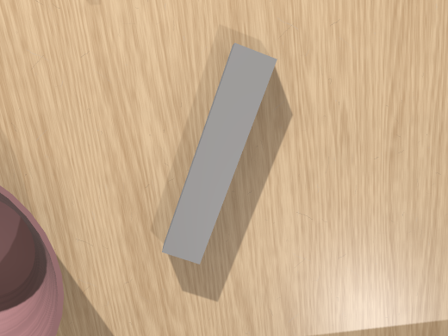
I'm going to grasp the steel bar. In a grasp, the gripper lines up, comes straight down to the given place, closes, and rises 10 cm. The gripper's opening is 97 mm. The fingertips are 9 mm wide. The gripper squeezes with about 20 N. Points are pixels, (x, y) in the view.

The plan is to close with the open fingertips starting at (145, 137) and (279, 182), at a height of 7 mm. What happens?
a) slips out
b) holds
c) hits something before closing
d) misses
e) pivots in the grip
b
